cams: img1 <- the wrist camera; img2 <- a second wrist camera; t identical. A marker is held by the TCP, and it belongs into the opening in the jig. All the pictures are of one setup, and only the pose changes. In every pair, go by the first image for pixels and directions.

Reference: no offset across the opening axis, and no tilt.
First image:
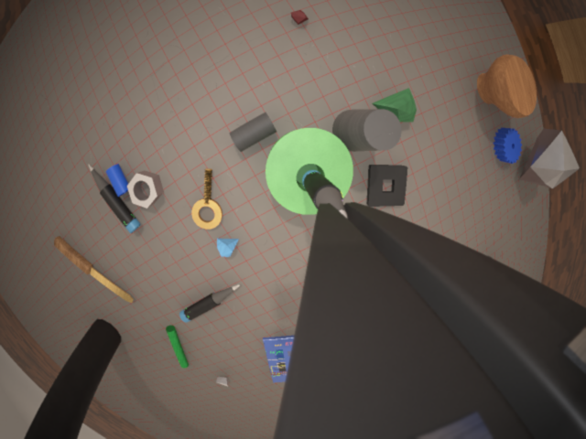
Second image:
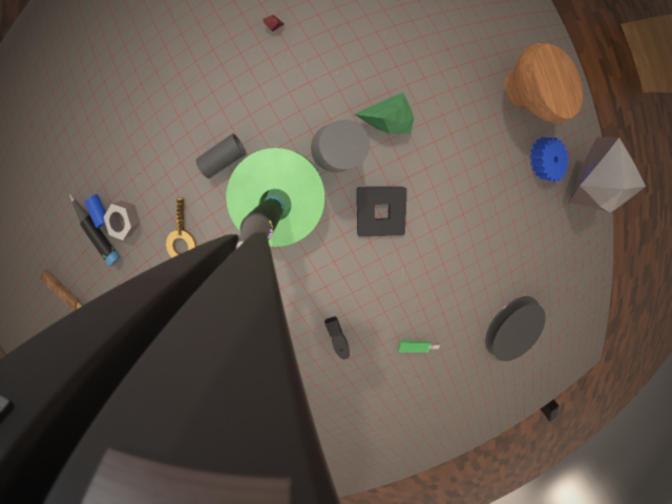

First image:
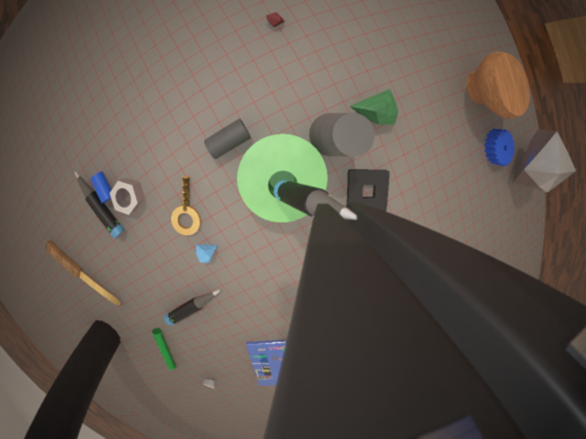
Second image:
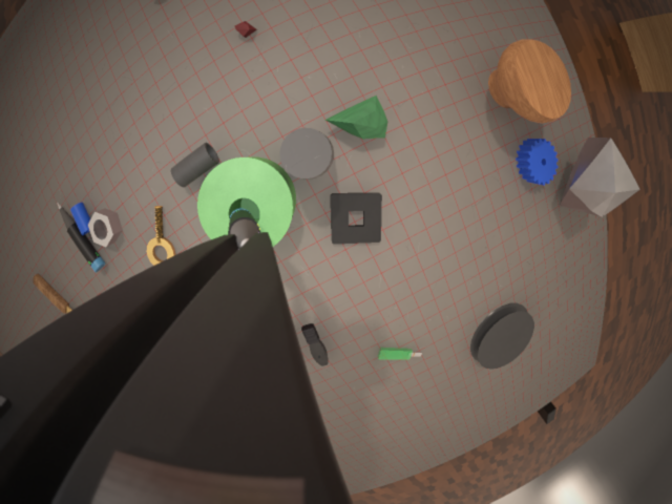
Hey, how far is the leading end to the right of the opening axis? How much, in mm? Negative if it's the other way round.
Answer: 0.3
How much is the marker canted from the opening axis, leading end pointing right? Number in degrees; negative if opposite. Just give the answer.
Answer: -16
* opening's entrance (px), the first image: (282,185)
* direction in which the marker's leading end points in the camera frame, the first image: [-0.35, -0.22, 0.91]

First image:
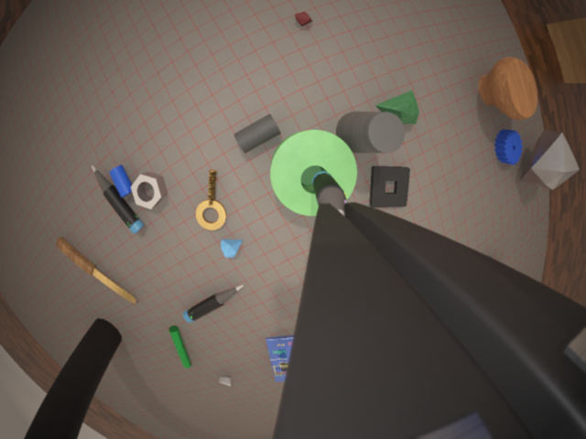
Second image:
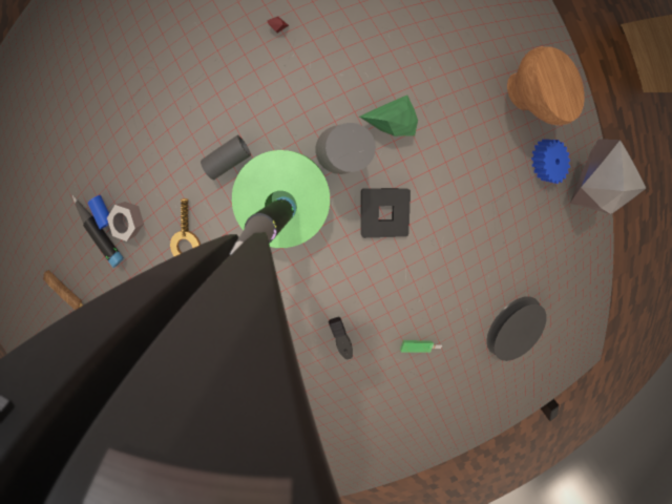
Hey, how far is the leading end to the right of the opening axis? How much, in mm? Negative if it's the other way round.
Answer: 4.1
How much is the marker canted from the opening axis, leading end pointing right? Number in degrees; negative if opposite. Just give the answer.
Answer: 6
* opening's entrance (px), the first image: (315,179)
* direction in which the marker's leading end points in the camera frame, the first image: [0.03, -0.32, 0.95]

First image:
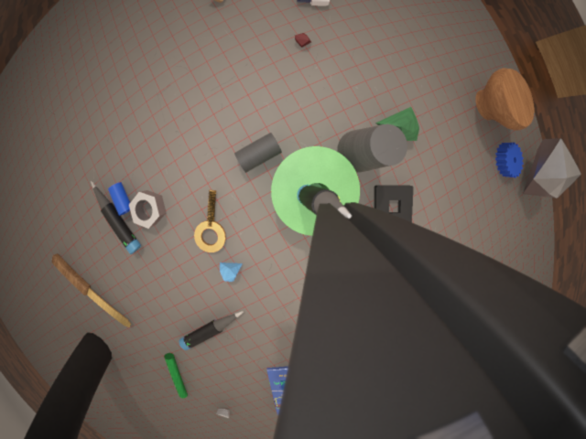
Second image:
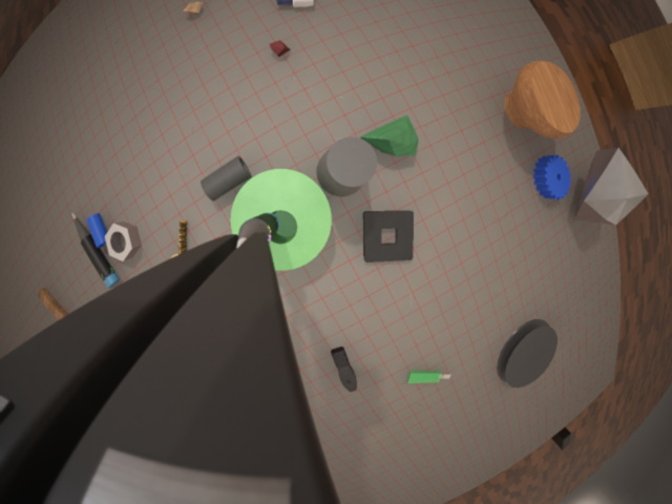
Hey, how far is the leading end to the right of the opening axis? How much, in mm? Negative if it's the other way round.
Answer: -8.5
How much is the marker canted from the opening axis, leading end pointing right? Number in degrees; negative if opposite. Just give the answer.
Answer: -3
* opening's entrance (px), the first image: (317,197)
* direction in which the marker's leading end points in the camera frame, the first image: [-0.13, -0.19, 0.97]
